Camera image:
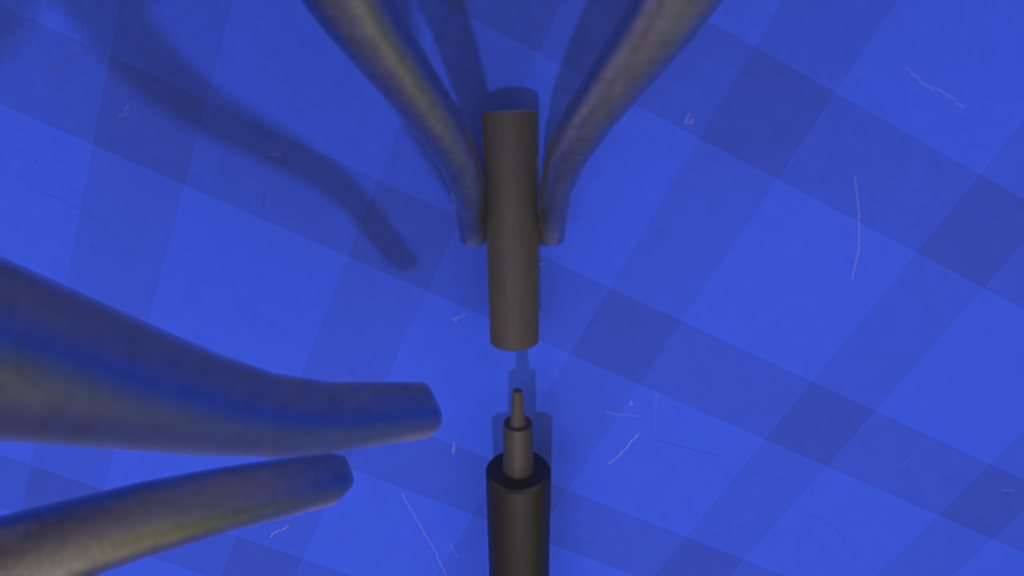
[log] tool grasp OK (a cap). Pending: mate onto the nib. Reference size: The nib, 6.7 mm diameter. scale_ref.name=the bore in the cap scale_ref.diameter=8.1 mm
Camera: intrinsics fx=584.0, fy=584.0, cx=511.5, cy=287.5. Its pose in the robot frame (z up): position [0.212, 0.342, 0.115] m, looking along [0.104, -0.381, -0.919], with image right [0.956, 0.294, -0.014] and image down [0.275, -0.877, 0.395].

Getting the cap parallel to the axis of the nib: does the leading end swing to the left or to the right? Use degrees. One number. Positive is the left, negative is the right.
+1

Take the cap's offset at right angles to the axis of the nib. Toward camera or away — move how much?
5 mm toward the camera.

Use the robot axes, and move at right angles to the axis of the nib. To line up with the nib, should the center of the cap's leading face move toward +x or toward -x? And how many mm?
+x, 1 mm

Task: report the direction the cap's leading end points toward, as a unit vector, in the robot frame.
[0.31, -0.95, 0.08]

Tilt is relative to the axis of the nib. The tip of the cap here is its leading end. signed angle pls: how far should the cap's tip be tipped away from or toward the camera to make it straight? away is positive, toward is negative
+4°

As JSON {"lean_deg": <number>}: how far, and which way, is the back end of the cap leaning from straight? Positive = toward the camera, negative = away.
{"lean_deg": -4}

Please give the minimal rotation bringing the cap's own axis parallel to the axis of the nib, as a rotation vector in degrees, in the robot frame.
[4, 1, -1]

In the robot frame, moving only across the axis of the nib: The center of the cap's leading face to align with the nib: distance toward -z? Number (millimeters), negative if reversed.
-5

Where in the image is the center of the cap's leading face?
(514, 341)

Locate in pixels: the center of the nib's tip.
(517, 390)

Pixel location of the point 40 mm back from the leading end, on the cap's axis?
(510, 140)

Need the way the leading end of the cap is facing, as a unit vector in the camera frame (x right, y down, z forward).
[0.02, 0.95, 0.32]

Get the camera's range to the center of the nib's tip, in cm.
12.0 cm

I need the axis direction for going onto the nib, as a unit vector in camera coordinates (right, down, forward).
[0.01, 0.92, 0.39]

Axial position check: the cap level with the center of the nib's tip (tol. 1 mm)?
No

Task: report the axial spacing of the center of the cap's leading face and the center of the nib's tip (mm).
8 mm

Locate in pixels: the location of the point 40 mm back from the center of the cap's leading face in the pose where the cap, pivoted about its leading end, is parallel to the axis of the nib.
(512, 142)

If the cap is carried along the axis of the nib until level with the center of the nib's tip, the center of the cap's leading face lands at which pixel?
(514, 376)

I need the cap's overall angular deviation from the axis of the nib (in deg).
5°
